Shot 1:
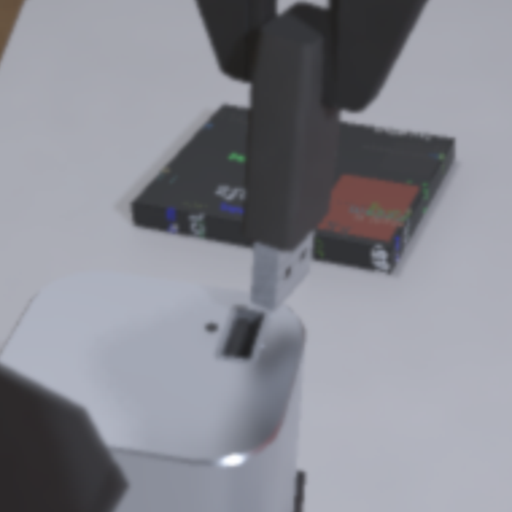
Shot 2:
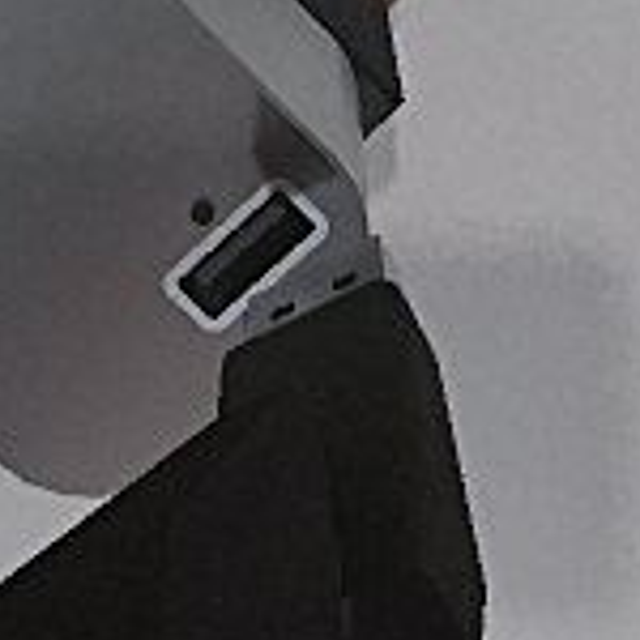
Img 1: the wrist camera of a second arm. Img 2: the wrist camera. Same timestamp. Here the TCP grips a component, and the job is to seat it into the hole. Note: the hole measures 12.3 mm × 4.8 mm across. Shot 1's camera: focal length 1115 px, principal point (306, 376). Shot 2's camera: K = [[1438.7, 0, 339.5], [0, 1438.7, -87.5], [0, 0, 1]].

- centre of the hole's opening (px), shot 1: (243, 333)
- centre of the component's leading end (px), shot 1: (280, 288)
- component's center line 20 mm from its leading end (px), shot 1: (290, 178)
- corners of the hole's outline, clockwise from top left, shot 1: (237, 307), (266, 312), (250, 360), (220, 355)
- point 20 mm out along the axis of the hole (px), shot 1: (246, 227)
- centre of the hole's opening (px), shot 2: (245, 255)
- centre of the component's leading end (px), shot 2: (325, 287)
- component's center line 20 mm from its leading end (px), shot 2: (333, 420)
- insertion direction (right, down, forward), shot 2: [-0.01, -0.16, 0.99]
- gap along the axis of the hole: 6.2 mm
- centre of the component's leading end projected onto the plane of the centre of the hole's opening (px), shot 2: (325, 256)
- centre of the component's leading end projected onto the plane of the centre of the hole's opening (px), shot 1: (278, 319)

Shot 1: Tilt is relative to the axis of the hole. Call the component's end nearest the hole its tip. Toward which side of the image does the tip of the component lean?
Left

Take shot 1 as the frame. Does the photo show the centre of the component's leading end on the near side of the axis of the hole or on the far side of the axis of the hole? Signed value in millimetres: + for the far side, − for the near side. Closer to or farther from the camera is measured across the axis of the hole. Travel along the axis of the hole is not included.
3.8

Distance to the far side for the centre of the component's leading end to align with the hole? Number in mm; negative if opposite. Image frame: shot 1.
-3.8

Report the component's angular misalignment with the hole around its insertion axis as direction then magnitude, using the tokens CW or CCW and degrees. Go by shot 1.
CW 17

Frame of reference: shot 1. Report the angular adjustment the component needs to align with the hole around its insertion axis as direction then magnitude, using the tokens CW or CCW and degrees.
CCW 17

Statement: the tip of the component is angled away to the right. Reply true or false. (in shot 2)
false

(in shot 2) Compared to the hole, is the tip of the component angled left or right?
Left.
